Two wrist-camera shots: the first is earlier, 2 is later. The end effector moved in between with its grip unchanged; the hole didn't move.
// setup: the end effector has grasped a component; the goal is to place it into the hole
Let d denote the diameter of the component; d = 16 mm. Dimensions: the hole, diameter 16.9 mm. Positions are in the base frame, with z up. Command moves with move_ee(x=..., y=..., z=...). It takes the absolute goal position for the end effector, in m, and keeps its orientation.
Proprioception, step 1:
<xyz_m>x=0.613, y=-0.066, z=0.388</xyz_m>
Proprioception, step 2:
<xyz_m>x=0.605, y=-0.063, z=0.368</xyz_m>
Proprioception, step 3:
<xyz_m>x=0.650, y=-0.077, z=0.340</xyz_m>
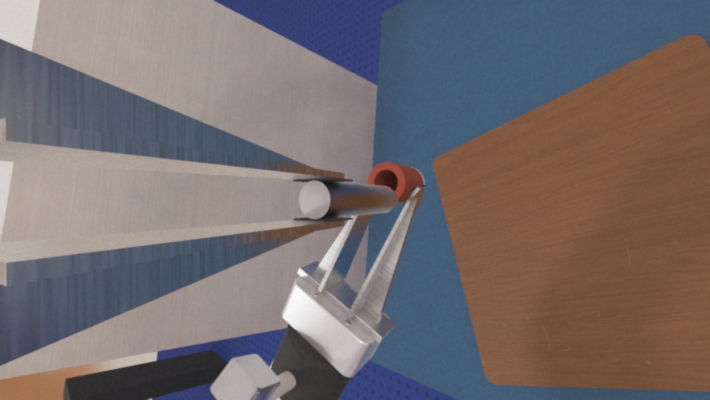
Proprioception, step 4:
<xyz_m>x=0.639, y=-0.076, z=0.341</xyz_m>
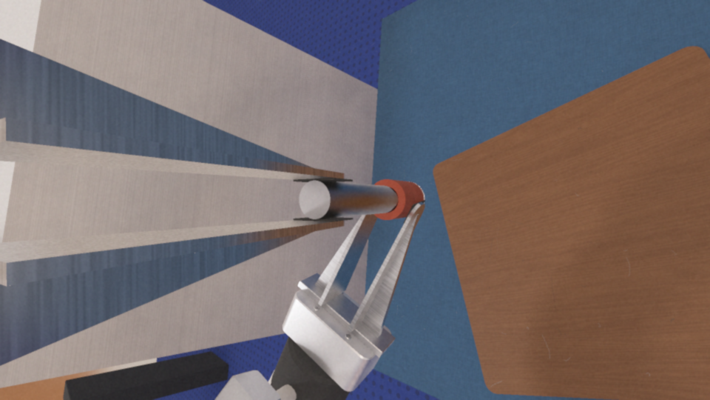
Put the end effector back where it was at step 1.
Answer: move_ee(x=0.613, y=-0.066, z=0.388)
